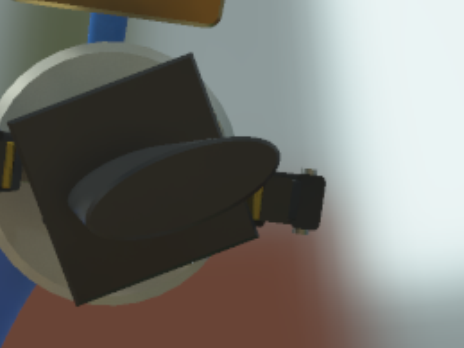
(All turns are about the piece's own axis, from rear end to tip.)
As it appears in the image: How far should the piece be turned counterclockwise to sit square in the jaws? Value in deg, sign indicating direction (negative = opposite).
-28.0
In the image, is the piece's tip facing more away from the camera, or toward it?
toward
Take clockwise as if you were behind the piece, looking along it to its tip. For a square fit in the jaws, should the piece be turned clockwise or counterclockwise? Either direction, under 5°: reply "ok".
counterclockwise
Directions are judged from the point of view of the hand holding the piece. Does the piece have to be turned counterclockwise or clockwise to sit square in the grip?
counterclockwise
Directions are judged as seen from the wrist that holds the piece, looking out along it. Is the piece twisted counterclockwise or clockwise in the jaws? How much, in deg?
clockwise, 28.0°
